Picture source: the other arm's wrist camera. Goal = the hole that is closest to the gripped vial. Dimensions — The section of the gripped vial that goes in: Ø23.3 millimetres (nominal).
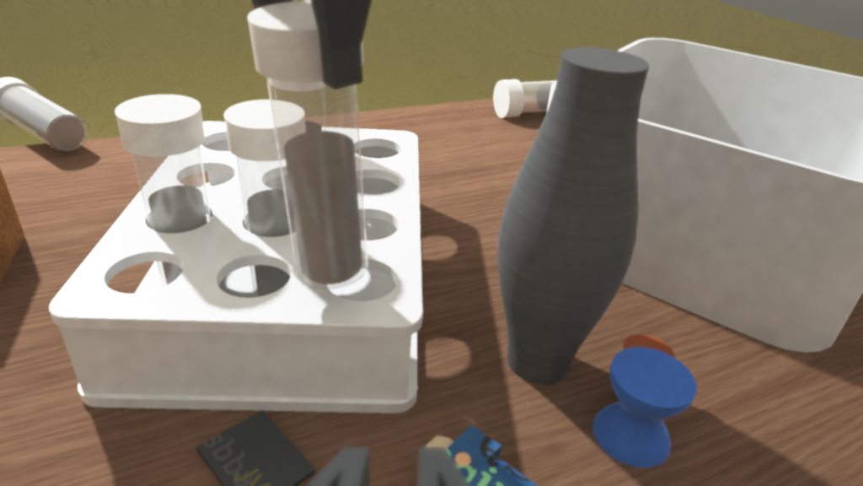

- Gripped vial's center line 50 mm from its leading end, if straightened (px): (327, 125)
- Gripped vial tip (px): (332, 269)
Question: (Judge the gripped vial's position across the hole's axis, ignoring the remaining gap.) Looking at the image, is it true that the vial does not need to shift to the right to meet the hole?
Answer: No
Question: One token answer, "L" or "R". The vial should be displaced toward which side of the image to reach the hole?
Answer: R
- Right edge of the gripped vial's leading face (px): (364, 267)
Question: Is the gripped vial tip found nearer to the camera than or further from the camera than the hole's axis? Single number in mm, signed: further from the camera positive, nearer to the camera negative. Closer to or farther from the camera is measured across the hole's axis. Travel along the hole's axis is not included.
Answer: -8.4
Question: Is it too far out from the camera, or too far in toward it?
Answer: Too far in toward the camera, 8.4 mm.
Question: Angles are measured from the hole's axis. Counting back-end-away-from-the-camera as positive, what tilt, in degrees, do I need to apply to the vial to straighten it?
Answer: 2 degrees
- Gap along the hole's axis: 10.5 mm
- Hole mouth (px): (362, 278)
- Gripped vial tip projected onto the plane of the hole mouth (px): (333, 294)
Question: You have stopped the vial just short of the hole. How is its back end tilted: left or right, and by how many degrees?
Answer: Left, 3°
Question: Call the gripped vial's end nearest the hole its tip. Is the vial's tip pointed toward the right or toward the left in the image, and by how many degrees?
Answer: Toward the right, 3°
